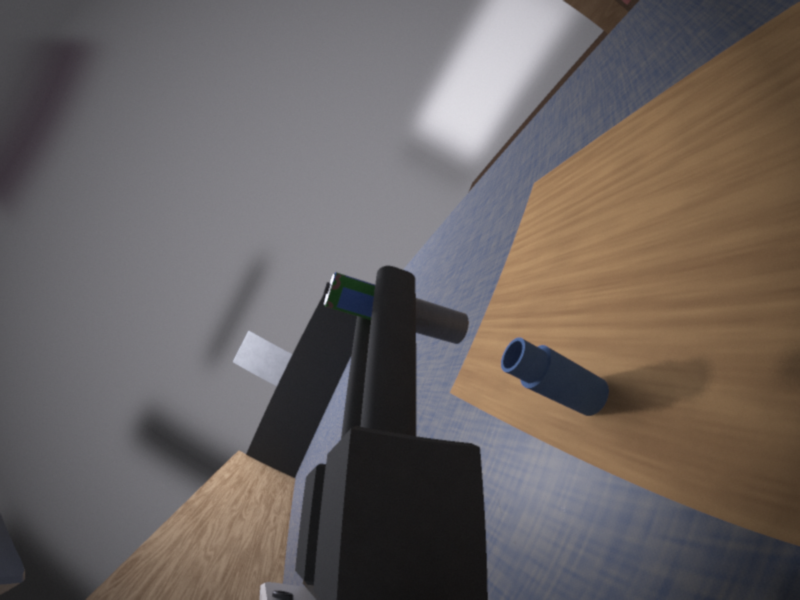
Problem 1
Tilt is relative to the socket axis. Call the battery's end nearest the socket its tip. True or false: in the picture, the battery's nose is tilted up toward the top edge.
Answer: True
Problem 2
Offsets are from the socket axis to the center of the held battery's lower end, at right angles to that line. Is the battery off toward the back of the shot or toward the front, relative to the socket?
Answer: Toward the front
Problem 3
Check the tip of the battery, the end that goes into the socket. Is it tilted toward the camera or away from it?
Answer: Away from it
